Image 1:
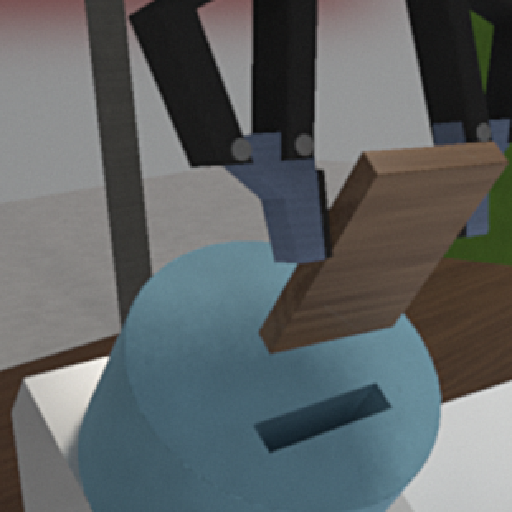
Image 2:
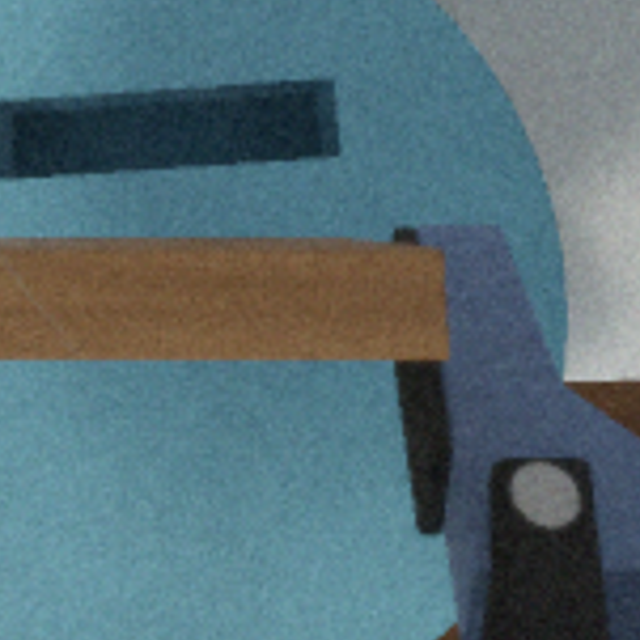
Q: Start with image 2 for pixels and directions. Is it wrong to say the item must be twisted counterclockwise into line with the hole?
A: No
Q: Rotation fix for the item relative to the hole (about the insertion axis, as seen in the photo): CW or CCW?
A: CCW
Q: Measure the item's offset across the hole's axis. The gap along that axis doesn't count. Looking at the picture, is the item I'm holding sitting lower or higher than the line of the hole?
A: lower
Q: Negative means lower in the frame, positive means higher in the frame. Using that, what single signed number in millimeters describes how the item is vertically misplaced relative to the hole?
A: -14.9 mm
